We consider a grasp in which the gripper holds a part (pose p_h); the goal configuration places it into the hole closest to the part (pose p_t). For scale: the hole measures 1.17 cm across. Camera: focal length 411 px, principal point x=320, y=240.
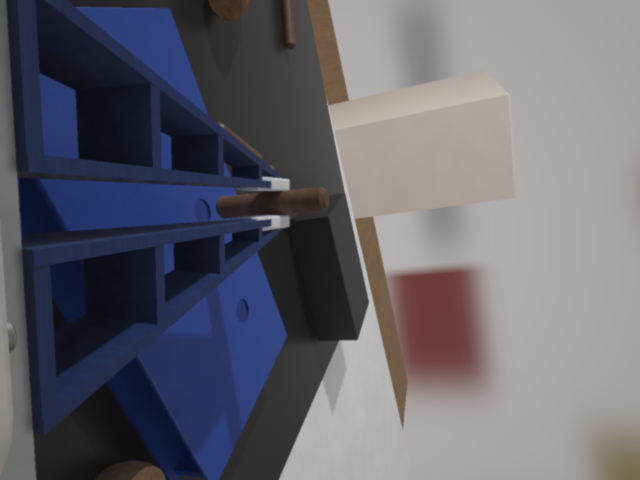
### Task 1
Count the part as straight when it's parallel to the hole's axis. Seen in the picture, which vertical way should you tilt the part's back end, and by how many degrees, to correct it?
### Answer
Up, 3°
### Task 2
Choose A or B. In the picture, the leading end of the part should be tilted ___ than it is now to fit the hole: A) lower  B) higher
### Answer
A
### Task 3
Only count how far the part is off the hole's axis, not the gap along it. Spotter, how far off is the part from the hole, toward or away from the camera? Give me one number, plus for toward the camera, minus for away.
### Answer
+3.1 mm
